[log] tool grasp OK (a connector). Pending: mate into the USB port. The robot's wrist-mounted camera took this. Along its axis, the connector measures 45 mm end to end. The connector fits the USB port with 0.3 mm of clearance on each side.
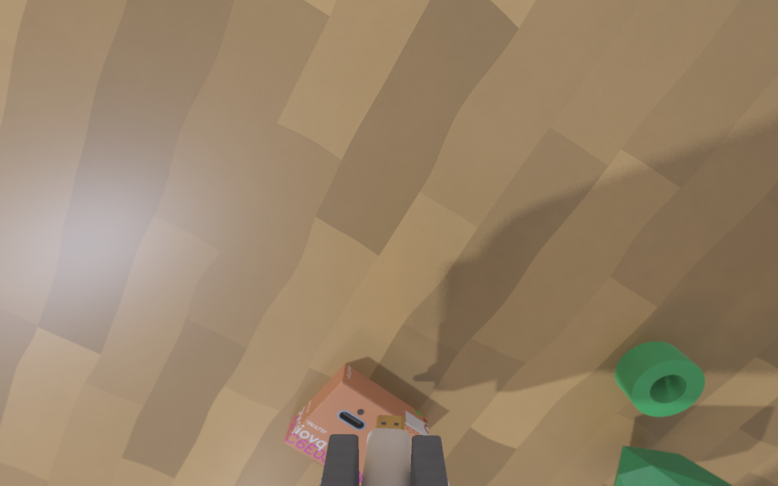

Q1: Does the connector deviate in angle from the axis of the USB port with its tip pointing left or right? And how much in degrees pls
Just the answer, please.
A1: right, 3°

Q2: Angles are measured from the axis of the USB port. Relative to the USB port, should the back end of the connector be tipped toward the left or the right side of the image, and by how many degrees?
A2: Toward the right side, 3 degrees

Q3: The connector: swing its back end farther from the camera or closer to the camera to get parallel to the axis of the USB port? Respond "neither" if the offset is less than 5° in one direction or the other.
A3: neither

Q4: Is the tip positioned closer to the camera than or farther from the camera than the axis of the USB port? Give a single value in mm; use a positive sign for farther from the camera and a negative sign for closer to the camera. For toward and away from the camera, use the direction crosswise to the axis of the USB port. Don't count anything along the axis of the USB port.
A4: -5.6

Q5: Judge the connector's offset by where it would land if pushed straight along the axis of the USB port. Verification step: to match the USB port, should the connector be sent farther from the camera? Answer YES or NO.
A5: YES

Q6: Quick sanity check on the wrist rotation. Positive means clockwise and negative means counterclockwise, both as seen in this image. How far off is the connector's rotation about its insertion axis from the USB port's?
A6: -39°

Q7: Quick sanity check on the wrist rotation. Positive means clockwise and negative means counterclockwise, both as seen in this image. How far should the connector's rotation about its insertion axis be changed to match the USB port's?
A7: 39°
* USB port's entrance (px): (351, 420)
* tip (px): (390, 418)
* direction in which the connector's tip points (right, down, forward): [0.05, -0.35, 0.93]
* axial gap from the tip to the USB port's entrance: 3.8 mm
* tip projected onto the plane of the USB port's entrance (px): (390, 408)
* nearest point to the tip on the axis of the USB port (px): (350, 430)
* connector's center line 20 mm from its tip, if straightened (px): (390, 482)
